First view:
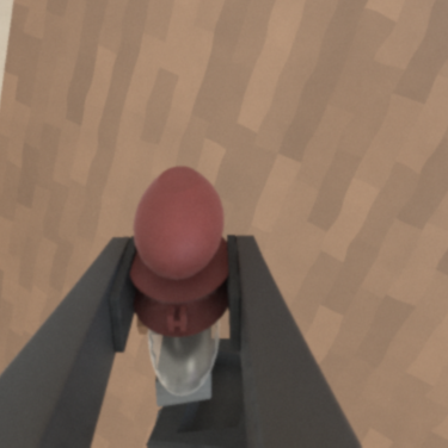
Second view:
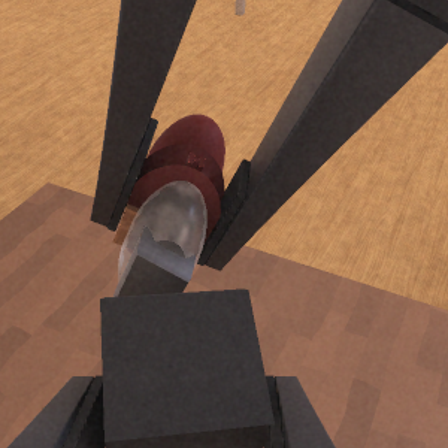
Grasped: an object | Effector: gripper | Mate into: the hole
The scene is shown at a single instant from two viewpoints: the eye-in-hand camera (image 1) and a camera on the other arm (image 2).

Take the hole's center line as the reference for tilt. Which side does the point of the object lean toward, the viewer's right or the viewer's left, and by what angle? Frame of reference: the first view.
The viewer's left, 17°

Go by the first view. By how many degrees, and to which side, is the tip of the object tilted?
17° to the left

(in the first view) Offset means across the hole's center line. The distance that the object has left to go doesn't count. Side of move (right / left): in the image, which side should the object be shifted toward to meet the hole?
Right

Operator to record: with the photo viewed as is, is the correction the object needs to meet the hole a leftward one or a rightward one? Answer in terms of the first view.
Rightward

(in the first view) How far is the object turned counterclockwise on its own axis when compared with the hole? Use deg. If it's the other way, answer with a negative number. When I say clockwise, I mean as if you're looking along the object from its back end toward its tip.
18
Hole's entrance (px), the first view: [220, 388]
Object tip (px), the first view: [186, 372]
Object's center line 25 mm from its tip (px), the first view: [183, 300]
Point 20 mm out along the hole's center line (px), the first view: [198, 339]
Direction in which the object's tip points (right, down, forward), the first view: [0.02, 0.94, 0.33]
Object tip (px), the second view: [148, 296]
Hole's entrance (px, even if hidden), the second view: [179, 331]
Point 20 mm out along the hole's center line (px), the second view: [172, 265]
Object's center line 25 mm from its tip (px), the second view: [166, 229]
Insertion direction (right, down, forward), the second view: [0.15, 0.83, -0.53]
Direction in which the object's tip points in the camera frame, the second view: [-0.10, 0.73, -0.67]
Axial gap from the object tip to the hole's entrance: 9.3 mm
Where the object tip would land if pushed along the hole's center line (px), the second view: [151, 329]
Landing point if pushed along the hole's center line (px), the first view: [197, 394]
